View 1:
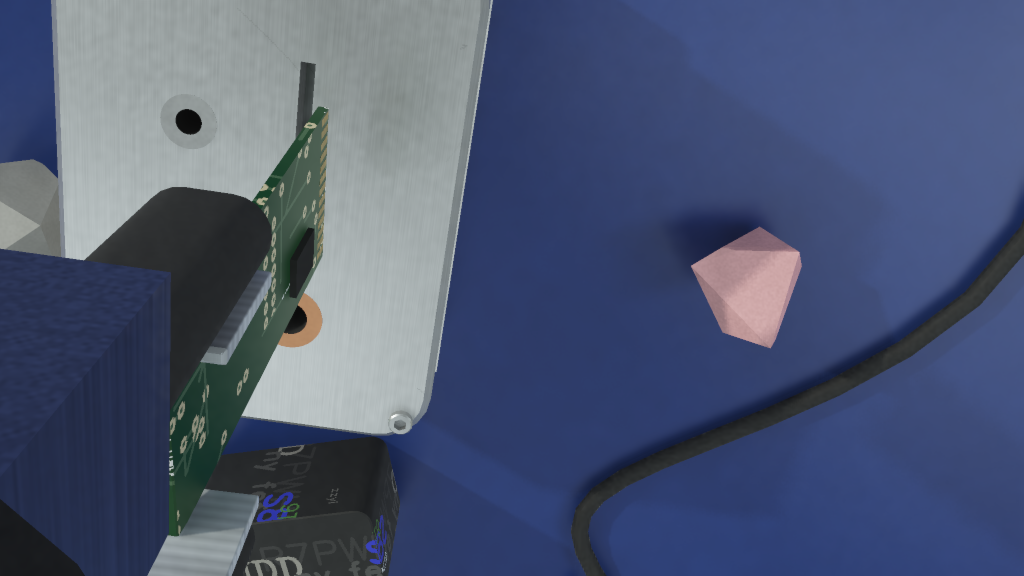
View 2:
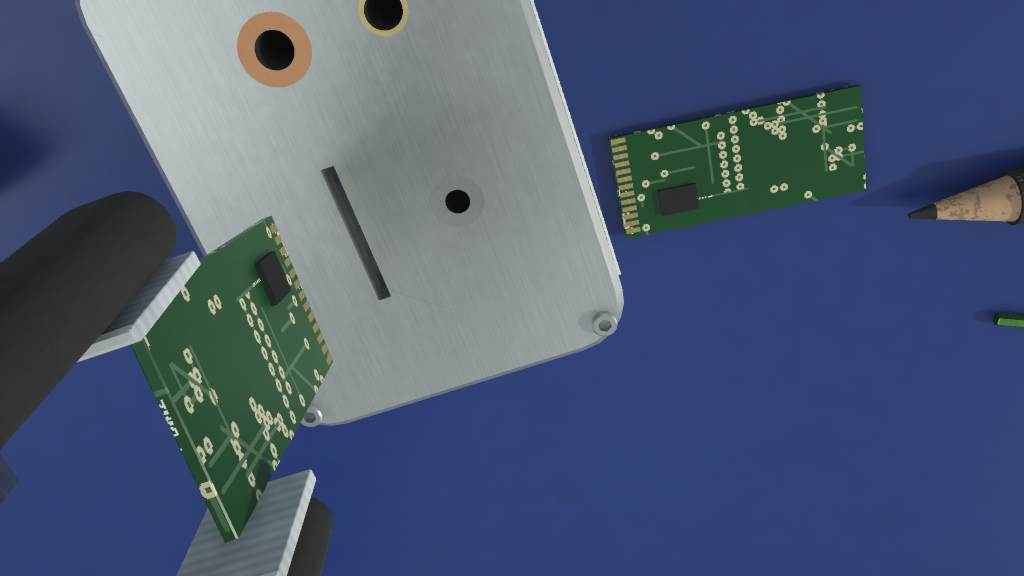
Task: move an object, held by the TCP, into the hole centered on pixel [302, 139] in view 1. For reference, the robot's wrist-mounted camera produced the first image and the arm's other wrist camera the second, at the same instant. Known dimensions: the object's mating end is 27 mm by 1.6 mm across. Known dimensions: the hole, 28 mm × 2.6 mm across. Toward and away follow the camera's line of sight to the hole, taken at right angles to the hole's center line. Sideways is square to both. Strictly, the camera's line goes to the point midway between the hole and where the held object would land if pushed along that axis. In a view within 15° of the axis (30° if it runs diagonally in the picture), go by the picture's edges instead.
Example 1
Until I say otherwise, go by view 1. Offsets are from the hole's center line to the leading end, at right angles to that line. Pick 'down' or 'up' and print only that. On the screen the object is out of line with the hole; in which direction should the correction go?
up
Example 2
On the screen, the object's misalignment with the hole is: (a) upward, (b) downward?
(b) downward
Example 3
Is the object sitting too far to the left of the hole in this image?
No
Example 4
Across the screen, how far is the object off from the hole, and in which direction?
7.1 mm to the right
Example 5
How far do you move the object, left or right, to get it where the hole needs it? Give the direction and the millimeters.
7.1 mm left
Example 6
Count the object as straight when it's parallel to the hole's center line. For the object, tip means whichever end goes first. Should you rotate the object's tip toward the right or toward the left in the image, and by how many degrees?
Toward the left, 6°
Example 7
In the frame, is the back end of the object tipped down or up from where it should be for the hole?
down
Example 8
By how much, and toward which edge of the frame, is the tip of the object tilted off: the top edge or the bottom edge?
9° toward the top edge
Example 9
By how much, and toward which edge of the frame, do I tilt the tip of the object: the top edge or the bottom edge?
9° toward the bottom edge
